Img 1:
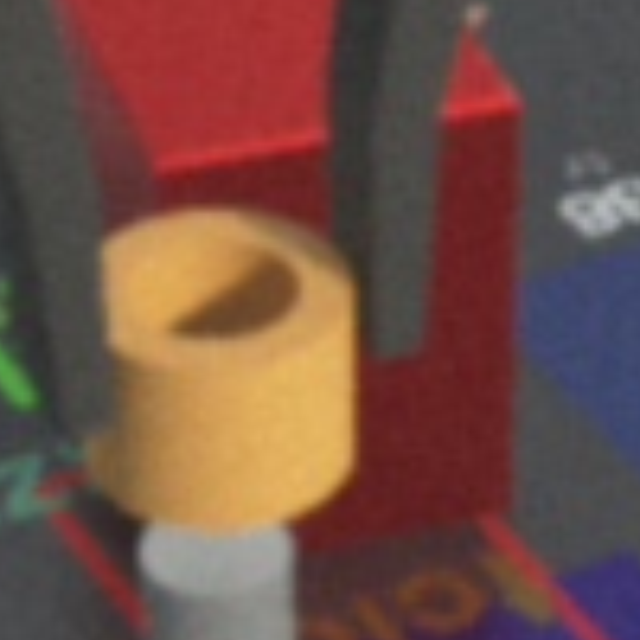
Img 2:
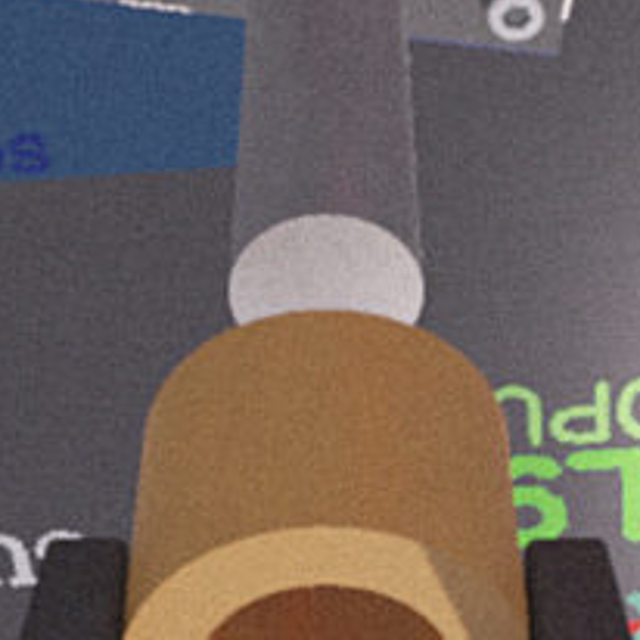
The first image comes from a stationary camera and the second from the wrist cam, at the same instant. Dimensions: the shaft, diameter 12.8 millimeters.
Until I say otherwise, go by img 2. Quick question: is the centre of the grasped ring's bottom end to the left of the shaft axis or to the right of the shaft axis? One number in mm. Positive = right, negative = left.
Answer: 0.0
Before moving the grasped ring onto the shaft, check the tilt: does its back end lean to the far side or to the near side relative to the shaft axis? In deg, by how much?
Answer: 0°
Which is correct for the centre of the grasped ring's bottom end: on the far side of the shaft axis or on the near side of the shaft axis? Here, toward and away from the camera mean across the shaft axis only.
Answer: Far side
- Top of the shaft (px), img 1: (216, 548)
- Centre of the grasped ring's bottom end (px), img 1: (220, 449)
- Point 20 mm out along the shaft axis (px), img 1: (209, 363)
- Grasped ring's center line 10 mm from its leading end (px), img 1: (216, 354)
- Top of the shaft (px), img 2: (326, 292)
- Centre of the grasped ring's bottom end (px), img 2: (326, 447)
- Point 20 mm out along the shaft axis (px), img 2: (325, 528)
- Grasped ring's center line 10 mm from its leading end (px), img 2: (326, 579)
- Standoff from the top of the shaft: 12.1 mm
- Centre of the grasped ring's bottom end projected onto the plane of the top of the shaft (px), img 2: (326, 312)
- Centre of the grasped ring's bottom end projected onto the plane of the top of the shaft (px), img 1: (223, 559)
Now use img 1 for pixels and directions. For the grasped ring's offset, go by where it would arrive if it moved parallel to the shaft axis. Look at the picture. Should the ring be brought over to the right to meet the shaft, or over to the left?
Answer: left
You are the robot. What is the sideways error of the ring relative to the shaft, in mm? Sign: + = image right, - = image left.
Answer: +0.6 mm
